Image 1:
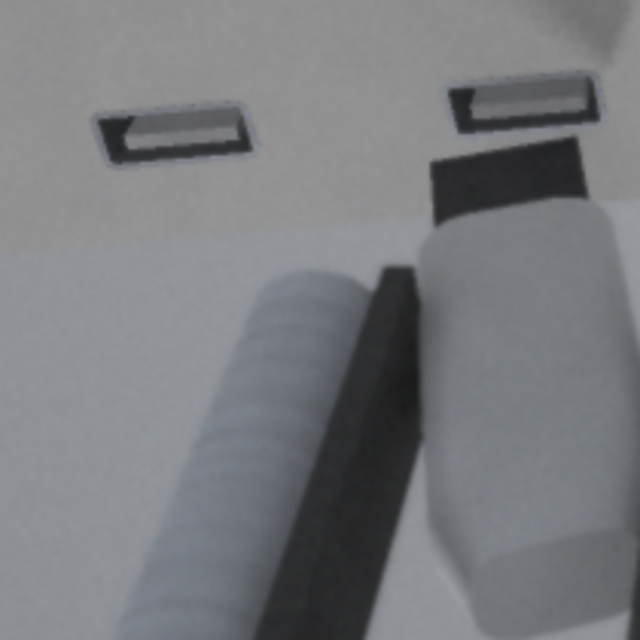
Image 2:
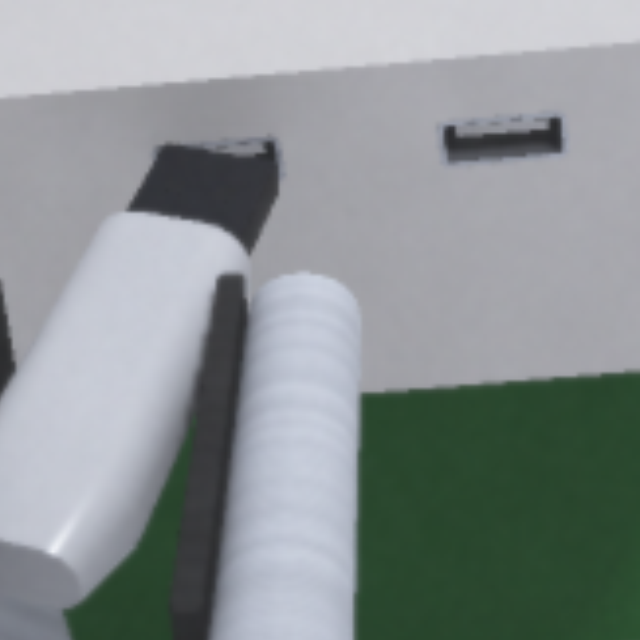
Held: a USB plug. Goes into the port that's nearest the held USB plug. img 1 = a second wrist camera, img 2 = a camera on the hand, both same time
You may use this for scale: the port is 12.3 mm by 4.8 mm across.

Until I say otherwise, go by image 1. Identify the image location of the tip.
(506, 169)

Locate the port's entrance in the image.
(524, 105)

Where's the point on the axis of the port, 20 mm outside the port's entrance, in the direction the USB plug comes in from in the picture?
(475, 270)

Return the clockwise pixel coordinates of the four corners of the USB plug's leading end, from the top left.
(428, 159), (577, 133), (582, 178), (435, 205)

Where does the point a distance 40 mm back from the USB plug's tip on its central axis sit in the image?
(552, 525)

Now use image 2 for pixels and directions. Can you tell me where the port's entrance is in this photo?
(218, 163)

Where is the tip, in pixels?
(222, 166)

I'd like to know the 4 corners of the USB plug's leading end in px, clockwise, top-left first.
(164, 140), (277, 159), (280, 192), (169, 173)

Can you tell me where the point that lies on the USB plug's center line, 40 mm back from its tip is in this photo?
(44, 514)

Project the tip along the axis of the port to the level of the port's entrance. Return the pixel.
(226, 139)

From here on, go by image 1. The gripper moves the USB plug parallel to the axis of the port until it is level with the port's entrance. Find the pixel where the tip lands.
(516, 136)

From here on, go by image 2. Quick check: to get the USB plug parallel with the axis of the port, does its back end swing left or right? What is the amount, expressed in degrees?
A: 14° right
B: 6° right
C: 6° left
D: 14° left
A

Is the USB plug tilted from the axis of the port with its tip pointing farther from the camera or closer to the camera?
Closer

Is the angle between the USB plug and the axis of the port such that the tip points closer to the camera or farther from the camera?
Closer

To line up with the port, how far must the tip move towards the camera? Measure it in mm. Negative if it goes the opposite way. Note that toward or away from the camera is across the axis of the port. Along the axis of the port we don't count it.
-3

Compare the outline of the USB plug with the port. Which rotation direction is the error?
Clockwise

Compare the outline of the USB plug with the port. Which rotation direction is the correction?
Counterclockwise

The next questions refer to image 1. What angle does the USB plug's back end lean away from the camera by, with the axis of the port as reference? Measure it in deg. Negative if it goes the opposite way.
-9
